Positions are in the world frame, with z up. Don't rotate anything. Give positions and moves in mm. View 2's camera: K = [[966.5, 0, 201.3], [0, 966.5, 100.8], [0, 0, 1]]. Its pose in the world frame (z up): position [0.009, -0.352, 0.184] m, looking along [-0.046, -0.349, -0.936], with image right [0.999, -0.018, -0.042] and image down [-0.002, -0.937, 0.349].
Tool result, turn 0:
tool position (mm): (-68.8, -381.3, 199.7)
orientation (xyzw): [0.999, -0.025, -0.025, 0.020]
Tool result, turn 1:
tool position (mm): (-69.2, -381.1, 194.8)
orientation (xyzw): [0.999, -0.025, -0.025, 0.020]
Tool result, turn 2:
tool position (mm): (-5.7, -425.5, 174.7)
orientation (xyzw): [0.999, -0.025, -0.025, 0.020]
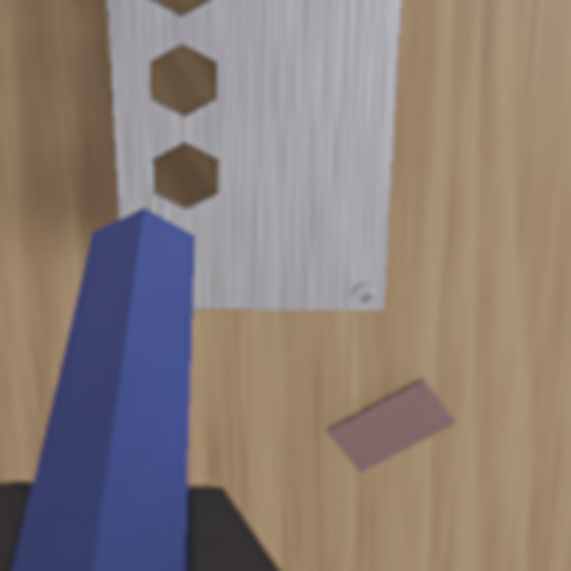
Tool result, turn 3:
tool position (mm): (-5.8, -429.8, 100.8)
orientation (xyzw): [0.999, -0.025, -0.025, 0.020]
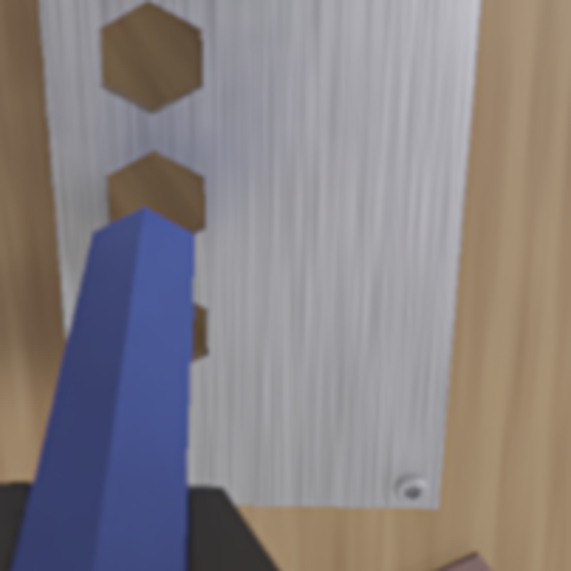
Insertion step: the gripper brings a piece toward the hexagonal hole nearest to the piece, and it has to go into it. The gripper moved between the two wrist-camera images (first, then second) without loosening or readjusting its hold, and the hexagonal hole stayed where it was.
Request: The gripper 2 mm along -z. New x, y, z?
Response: (-5.8, -429.8, 98.8)
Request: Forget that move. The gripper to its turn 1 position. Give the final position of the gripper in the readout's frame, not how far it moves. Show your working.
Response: Now at (-5.8, -429.8, 100.8)
Move by (-63.4, 48.7, 94.0)
x: -5.8 - 63.4 = -69.2
y: -429.8 + 48.7 = -381.1
z: 100.8 + 94.0 = 194.8
Final answer: (-69.2, -381.1, 194.8)
